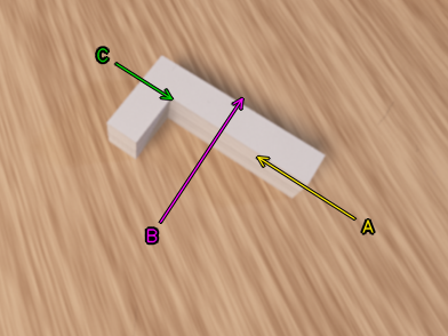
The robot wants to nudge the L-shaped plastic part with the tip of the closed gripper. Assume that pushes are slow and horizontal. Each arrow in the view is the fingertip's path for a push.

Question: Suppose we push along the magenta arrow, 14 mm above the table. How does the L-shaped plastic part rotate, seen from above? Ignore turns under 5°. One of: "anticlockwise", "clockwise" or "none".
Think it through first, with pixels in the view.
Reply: The push goes from (160, 222) to (242, 98).
In the view, it goes mostly up.
The center of mass is at (204, 124).
The push's line passes right of the center of mass.
Pushing up, right of the center of mass, turns it counterclockwise.
Answer: anticlockwise
